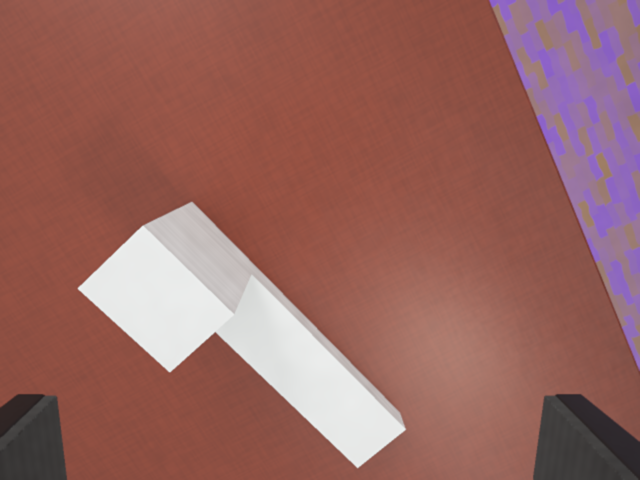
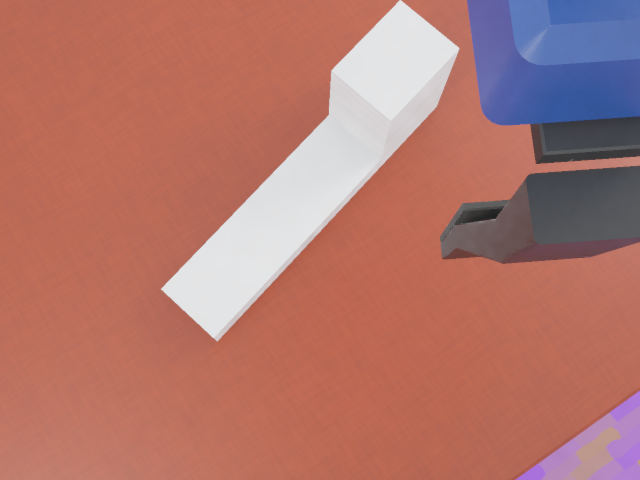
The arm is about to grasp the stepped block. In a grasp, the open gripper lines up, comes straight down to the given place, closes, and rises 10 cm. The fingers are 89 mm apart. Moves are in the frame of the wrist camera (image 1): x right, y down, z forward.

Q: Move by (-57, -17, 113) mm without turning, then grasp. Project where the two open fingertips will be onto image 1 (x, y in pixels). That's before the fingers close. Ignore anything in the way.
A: (83, 285) and (284, 287)

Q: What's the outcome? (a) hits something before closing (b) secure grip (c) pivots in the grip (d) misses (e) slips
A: b

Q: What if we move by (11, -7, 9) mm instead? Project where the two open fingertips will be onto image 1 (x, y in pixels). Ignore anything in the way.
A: (144, 383) and (567, 383)

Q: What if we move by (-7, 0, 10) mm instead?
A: (59, 416) and (482, 415)

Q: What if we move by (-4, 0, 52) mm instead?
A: (150, 361) and (442, 362)

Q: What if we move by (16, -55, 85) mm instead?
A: (236, 192) and (469, 196)
